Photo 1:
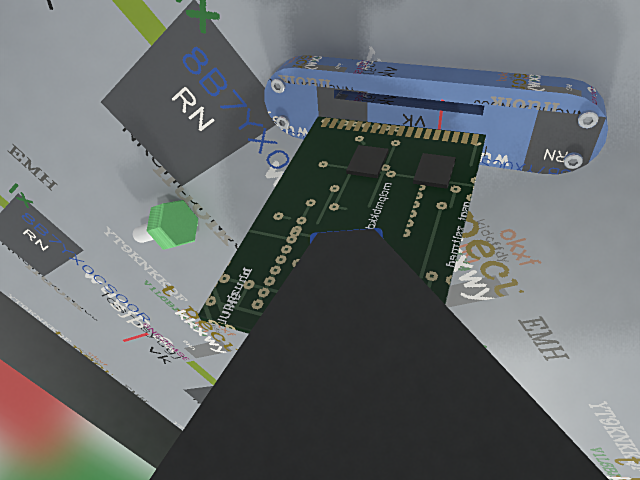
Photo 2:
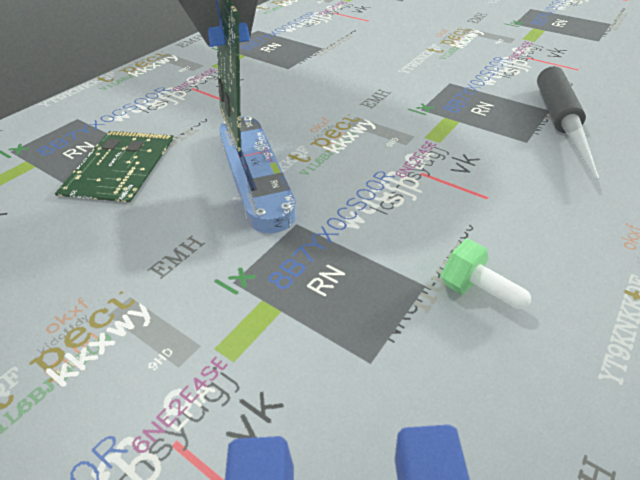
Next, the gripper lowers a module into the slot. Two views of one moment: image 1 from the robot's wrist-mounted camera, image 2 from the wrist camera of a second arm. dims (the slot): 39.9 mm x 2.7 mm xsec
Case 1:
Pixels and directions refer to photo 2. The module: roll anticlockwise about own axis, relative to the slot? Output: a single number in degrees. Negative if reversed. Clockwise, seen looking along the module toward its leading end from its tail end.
2
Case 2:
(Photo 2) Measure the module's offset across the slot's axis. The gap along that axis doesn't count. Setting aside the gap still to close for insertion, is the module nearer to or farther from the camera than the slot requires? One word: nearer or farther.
farther
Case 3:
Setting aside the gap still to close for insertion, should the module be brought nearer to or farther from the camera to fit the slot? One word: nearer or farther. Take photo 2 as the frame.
nearer
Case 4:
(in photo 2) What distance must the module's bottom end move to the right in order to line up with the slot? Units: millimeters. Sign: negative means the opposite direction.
4
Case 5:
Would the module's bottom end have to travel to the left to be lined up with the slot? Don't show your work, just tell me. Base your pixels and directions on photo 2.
no
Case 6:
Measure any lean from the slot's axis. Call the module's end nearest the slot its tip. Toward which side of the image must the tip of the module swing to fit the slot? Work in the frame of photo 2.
Right
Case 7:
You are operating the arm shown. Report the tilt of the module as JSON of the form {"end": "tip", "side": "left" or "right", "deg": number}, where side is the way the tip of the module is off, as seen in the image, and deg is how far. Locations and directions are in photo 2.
{"end": "tip", "side": "left", "deg": 7}
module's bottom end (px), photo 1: x=397, y=127
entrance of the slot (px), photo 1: x=405, y=101
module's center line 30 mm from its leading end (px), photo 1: x=357, y=221
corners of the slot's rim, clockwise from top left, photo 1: x=333, y=89, x=484, y=105, x=482, y=115, x=334, y=98
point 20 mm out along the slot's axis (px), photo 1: x=385, y=141
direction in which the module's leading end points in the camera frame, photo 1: [0.35, -0.74, 0.58]
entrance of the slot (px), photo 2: x=245, y=166
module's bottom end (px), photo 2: x=230, y=129
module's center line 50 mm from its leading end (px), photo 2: x=225, y=17
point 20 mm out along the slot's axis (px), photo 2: x=240, y=131
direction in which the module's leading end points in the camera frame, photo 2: [-0.10, 0.73, 0.68]
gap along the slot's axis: 20 mm
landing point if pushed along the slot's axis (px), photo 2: x=236, y=165
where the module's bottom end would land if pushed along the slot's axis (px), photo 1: x=416, y=87
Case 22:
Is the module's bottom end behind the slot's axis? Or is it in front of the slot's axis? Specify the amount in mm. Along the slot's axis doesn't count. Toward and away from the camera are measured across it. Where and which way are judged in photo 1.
in front, 5 mm
